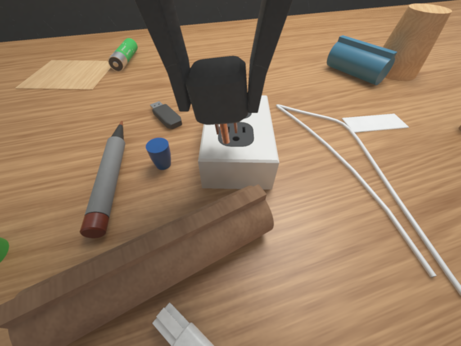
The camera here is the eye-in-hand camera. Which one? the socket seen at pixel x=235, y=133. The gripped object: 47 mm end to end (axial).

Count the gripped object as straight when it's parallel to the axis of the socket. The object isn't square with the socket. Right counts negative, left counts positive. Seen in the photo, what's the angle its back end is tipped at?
7°

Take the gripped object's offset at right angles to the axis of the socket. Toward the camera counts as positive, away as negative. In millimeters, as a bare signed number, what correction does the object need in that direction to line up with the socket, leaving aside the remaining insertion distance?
-18.7

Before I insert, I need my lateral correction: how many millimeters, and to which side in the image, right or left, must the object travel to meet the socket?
6.6 mm, right
